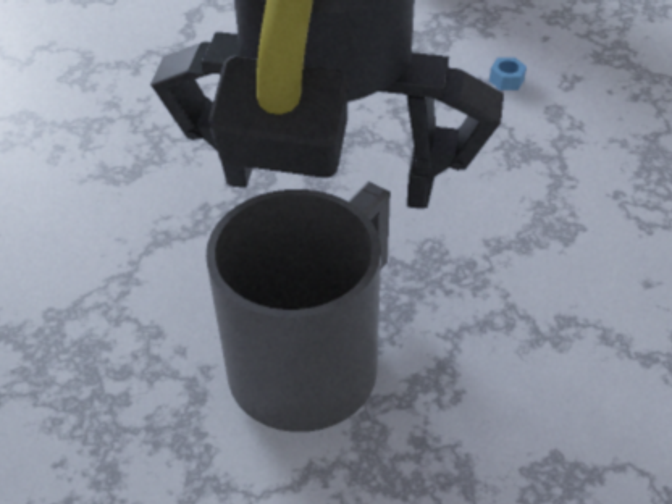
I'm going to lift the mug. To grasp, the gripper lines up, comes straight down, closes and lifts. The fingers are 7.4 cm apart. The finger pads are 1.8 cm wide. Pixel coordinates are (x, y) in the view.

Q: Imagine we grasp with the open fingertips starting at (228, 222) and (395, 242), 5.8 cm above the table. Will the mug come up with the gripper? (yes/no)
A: yes
